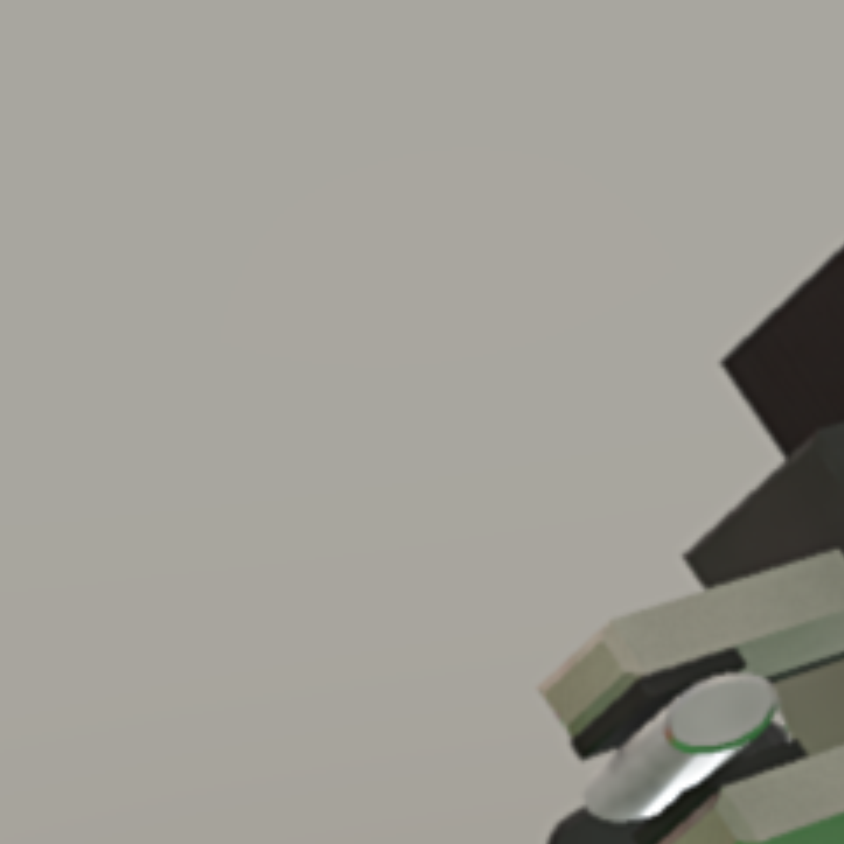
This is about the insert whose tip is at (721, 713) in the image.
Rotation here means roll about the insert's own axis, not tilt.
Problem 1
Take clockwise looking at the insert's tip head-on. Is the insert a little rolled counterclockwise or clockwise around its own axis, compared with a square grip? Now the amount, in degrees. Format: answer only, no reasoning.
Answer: Clockwise, 10°
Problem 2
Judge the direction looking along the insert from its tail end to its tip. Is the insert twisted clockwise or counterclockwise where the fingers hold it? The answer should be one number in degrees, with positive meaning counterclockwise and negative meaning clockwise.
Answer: 10
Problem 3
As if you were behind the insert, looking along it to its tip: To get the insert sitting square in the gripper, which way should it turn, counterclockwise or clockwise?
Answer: Clockwise
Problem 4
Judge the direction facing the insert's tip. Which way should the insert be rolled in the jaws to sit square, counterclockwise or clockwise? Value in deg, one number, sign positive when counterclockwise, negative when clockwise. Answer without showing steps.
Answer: 10
